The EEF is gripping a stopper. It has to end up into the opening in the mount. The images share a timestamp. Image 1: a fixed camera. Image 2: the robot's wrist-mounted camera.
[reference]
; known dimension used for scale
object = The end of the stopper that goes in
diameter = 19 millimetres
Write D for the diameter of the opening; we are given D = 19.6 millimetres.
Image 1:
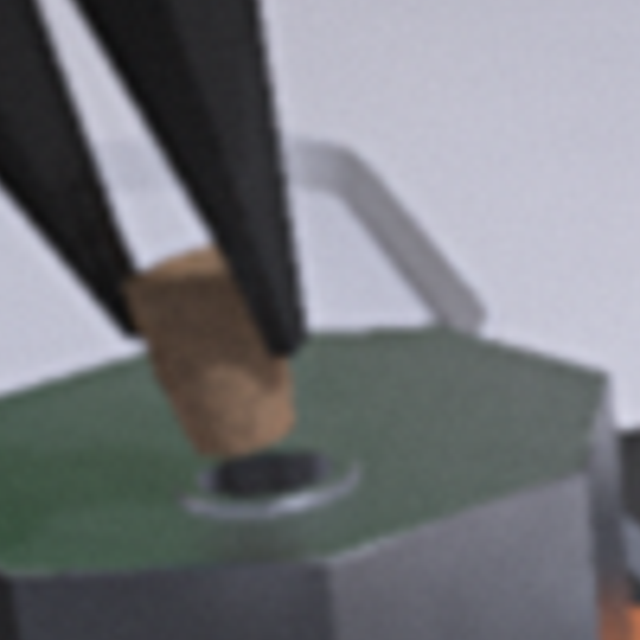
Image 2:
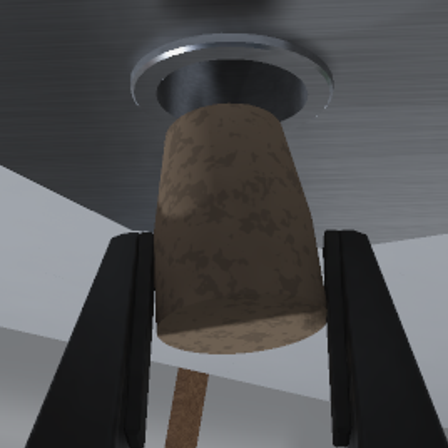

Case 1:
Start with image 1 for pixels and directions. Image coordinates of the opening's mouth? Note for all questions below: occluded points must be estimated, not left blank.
(265, 473)

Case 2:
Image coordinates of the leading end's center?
(243, 434)

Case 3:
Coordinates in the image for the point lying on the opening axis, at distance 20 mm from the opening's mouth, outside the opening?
(248, 338)

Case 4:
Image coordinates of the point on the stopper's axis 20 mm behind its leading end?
(204, 302)

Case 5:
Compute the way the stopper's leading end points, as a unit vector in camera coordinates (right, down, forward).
[0.27, 0.88, 0.38]

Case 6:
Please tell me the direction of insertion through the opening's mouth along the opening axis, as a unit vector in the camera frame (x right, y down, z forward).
[0.12, 0.93, 0.35]

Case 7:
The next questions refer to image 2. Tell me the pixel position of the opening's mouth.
(232, 97)

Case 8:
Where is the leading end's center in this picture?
(224, 137)

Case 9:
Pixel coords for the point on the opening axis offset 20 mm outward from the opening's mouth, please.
(232, 247)

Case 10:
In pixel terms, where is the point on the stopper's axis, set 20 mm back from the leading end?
(239, 288)

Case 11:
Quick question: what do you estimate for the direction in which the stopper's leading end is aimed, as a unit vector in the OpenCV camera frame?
[-0.10, -0.96, 0.26]

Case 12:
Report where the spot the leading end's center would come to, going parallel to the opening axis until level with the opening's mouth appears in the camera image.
(224, 79)

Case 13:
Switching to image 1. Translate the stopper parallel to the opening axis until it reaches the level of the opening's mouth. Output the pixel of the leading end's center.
(250, 485)

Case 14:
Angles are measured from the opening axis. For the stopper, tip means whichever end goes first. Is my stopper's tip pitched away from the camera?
Yes.

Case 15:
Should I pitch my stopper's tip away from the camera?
No.

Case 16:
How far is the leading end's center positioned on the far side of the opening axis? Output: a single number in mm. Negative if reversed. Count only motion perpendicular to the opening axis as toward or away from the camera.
-4

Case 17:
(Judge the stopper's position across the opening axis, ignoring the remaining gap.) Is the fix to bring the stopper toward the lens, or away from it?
Away from the lens, 4 mm.

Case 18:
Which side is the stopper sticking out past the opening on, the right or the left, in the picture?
left

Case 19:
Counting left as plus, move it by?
-2 mm
